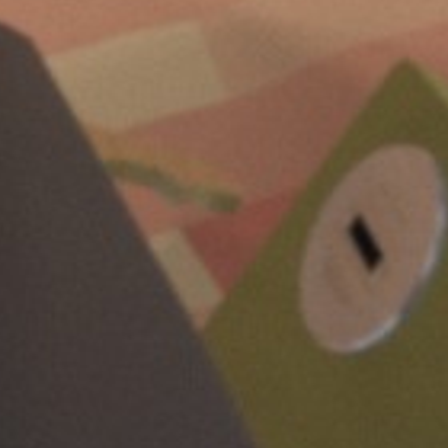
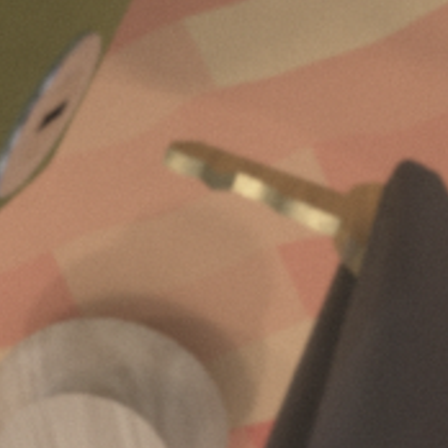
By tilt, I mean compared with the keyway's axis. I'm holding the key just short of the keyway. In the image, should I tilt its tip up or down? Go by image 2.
Up

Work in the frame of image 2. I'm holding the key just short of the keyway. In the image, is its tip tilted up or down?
Down

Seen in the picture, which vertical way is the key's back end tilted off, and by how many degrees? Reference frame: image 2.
Up, 7.4°

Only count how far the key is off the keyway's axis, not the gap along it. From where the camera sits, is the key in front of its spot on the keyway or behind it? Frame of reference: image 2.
in front

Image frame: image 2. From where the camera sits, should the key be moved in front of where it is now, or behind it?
behind

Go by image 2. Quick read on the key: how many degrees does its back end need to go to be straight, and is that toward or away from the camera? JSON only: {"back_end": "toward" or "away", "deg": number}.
{"back_end": "away", "deg": 5.5}

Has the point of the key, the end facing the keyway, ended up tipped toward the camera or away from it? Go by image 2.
Away from it

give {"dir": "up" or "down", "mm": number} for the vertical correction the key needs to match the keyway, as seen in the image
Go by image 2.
{"dir": "down", "mm": 3}

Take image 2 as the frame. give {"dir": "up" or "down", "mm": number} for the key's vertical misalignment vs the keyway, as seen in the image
{"dir": "up", "mm": 3}

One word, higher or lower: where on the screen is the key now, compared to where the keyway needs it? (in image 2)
higher
